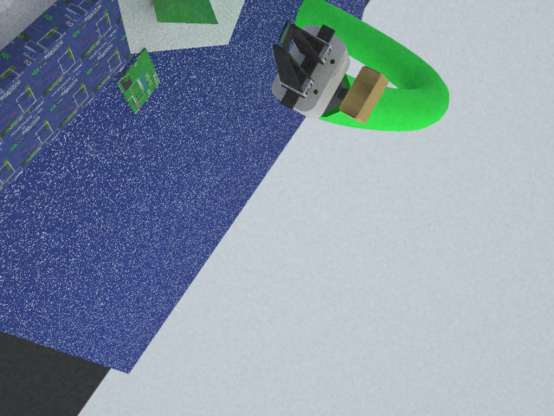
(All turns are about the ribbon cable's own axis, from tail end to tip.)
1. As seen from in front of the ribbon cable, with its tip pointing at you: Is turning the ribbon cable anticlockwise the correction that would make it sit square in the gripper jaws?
no
